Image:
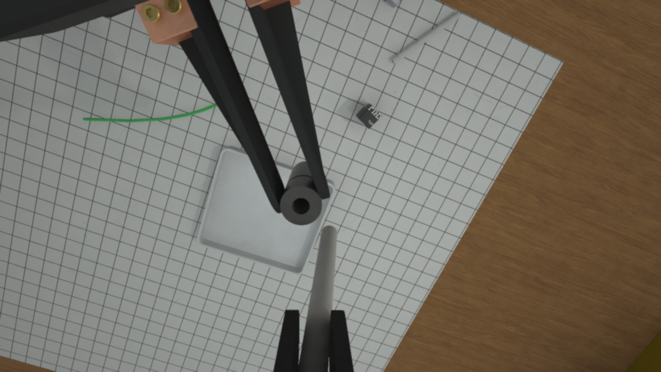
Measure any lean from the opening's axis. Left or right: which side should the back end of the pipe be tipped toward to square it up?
Right

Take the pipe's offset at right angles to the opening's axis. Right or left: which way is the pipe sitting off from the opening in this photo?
right

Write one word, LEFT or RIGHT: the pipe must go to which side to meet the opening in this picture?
LEFT

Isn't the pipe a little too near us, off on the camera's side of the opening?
No
